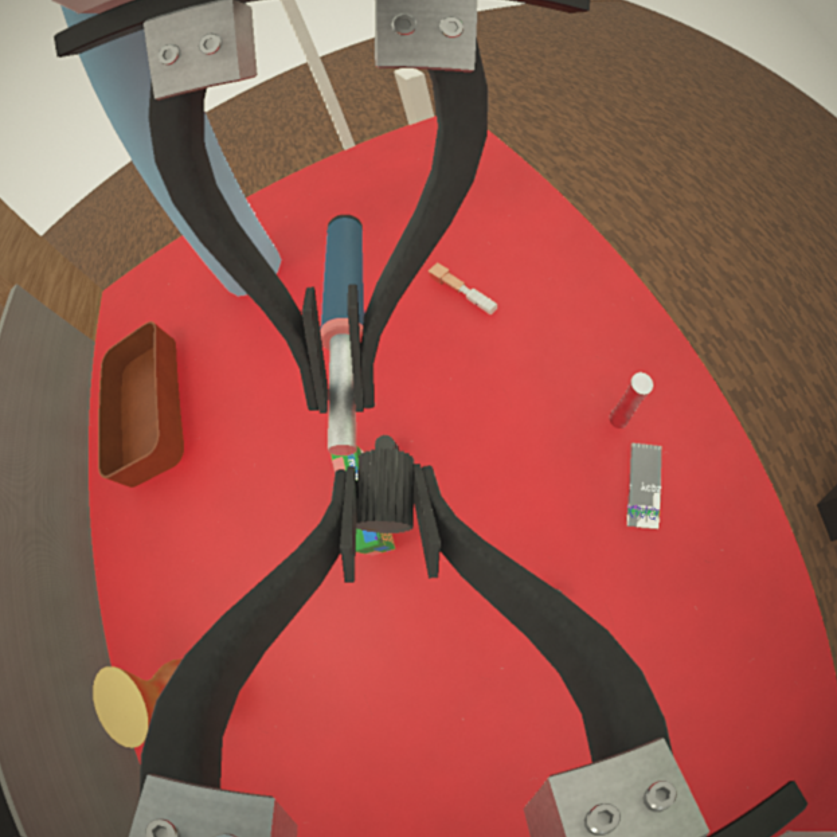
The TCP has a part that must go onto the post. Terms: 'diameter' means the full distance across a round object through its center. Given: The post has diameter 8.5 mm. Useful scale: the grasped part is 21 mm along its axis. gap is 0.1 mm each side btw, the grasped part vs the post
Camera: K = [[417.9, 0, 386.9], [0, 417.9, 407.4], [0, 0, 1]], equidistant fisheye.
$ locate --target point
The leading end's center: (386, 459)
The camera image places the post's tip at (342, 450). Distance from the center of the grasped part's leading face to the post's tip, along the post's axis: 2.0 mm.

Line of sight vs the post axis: 67 degrees
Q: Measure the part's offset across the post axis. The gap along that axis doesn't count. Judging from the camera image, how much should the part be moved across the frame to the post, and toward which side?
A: 12.8 mm toward the left
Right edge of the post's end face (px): (356, 449)
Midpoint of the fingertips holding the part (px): (384, 480)
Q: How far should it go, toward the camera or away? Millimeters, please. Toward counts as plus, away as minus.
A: +2.9 mm
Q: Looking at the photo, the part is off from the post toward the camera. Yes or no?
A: No
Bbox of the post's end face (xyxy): [327, 444, 356, 455]
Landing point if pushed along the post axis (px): (386, 452)
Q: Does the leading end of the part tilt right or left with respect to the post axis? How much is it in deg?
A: 5 degrees right
